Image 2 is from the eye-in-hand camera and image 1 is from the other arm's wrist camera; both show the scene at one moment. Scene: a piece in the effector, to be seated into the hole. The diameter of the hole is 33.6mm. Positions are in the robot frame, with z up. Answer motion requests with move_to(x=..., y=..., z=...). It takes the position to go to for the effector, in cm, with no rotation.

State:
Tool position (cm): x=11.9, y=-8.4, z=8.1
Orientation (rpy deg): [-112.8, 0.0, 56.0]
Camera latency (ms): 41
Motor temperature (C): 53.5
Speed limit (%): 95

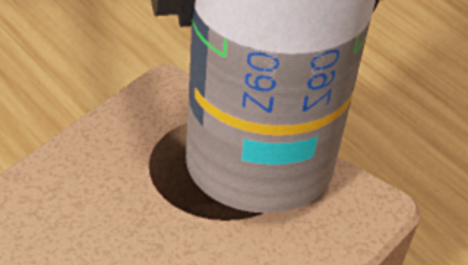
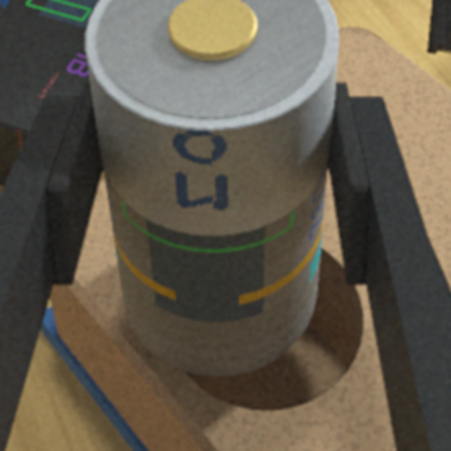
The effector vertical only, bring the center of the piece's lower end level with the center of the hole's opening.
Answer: move_to(x=11.9, y=-8.4, z=7.7)
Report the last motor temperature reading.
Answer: 53.5 C
